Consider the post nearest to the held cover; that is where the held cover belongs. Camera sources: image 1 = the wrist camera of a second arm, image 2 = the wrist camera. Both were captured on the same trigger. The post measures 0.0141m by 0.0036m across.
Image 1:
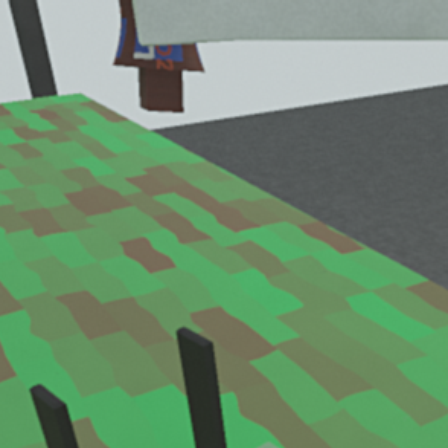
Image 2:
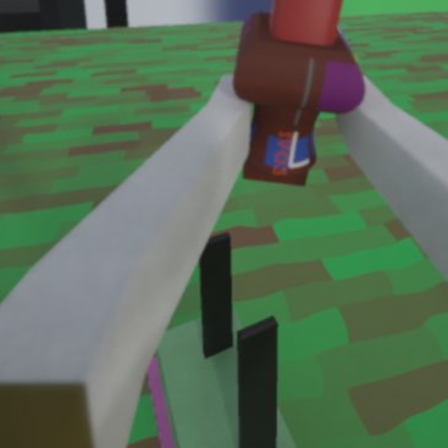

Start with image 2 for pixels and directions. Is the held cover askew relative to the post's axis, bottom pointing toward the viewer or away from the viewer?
away

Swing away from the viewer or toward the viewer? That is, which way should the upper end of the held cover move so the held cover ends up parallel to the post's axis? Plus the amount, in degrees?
away, 8 deg

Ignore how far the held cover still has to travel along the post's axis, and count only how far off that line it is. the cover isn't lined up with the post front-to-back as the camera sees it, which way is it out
forward, toward the camera

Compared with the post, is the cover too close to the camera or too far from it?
Too close

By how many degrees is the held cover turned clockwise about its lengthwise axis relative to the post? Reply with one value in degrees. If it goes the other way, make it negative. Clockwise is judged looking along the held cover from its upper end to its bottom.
25

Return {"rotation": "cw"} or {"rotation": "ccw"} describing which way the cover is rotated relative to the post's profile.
{"rotation": "cw"}

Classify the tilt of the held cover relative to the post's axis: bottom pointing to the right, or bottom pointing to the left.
left

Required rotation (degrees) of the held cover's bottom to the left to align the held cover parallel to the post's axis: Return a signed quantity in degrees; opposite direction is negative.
-8

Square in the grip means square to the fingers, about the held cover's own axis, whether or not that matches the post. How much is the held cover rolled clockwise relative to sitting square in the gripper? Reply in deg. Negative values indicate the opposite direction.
1

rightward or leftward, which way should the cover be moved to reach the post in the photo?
leftward

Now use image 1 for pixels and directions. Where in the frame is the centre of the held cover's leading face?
(161, 110)

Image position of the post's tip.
(193, 333)

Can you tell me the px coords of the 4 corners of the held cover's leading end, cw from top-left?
(139, 107), (173, 109), (184, 113), (147, 111)

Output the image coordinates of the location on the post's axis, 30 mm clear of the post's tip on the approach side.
(178, 233)

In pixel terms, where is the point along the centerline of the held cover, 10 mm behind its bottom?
(159, 65)

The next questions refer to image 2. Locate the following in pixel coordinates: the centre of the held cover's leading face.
(273, 173)

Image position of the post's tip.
(257, 325)

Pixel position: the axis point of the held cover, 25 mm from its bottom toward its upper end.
(286, 104)

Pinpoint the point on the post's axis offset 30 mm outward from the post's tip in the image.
(257, 251)

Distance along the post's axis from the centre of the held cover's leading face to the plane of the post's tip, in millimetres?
59 mm

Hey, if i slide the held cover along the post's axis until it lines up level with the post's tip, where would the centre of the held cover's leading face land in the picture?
(272, 327)

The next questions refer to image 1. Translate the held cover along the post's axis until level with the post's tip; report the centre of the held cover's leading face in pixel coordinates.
(193, 326)
